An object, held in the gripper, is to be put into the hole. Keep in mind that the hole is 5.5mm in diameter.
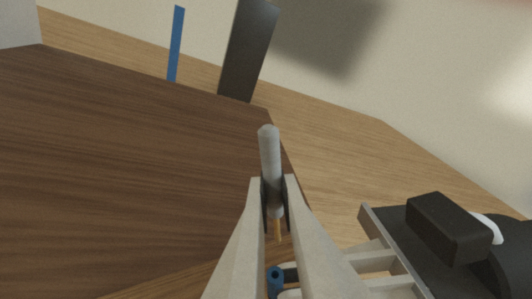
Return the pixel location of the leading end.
(278, 244)
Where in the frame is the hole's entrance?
(274, 274)
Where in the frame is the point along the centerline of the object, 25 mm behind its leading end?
(276, 220)
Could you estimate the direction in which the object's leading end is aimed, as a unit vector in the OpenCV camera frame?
[0.08, 0.81, 0.57]
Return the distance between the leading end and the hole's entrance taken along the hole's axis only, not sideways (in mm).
28
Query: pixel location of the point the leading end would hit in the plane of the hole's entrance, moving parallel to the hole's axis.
(278, 269)
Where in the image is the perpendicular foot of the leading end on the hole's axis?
(274, 250)
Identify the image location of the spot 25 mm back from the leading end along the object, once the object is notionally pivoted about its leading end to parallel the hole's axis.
(278, 217)
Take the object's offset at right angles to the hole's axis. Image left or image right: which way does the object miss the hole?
Image right
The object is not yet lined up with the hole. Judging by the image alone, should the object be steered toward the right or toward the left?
Toward the left
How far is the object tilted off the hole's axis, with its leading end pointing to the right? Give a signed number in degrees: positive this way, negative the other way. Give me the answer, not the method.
3
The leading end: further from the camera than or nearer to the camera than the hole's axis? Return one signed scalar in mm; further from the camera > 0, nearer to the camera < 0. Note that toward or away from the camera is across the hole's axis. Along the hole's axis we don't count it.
4
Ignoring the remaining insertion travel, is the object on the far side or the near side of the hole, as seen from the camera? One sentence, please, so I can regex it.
It is on the far side.
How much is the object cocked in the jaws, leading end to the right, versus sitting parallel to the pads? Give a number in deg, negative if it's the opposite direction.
0
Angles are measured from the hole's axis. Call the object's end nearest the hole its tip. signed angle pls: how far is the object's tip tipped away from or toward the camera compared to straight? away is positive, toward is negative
+4°
